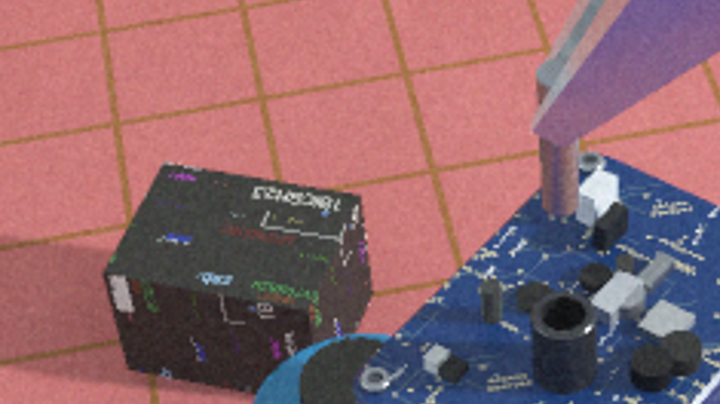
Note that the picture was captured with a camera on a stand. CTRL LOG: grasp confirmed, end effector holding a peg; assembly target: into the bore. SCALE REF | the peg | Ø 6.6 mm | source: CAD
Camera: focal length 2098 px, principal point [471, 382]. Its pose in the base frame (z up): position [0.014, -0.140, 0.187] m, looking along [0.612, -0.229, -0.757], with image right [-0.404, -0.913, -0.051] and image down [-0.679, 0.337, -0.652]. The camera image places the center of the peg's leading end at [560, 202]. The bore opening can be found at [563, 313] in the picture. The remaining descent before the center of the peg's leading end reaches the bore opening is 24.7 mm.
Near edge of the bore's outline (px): [563, 330]
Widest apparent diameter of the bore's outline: 46 px
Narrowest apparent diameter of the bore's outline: 34 px
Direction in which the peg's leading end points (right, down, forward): [0.06, 0.60, 0.80]
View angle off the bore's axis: 43 degrees
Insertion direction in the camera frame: [0.05, 0.65, 0.76]
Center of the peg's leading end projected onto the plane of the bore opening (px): [563, 298]

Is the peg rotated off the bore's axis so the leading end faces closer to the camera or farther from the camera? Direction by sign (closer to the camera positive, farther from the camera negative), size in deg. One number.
-4

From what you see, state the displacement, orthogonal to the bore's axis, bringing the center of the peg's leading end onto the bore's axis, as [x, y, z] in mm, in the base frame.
[-3.4, 1.6, 0.0]

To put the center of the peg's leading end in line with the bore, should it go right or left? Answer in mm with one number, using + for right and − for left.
-0.1

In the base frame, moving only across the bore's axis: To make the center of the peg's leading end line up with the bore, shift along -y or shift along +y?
+y

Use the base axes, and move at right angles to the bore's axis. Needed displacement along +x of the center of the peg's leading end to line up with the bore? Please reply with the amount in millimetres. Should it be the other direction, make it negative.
-3.4

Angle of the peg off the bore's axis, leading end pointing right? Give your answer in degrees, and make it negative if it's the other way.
0

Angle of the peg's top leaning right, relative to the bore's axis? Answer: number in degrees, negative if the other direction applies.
0

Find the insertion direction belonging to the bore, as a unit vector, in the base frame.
[0.00, 0.00, -1.00]

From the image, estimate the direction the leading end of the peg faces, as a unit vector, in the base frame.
[0.06, -0.03, -1.00]

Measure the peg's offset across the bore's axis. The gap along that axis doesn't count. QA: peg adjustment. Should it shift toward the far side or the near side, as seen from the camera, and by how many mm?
Near side, 3.7 mm

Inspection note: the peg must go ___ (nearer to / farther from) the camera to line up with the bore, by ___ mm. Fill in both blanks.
Nearer to, 3.7 mm
